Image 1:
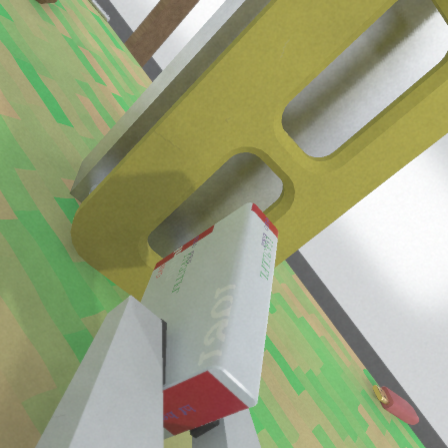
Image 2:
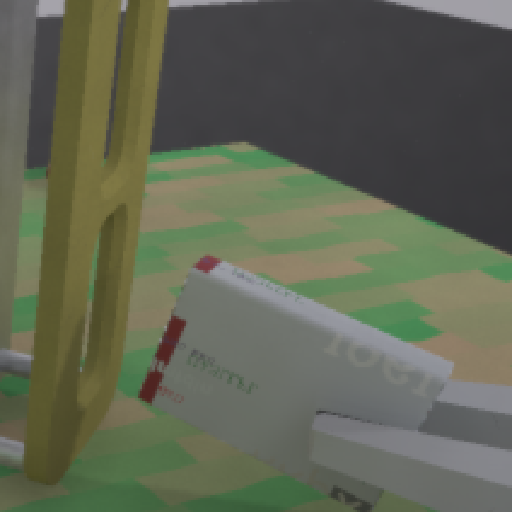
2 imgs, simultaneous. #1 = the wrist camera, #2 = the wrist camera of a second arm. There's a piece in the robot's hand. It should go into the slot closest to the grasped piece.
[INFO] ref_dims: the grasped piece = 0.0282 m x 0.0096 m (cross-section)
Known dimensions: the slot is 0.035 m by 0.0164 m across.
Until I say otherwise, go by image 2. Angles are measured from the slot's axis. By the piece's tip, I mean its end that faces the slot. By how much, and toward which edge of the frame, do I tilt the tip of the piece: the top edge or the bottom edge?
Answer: 13° toward the bottom edge
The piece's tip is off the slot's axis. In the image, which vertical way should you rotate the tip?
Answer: Down
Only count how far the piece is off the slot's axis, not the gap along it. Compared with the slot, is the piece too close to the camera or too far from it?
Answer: Too close
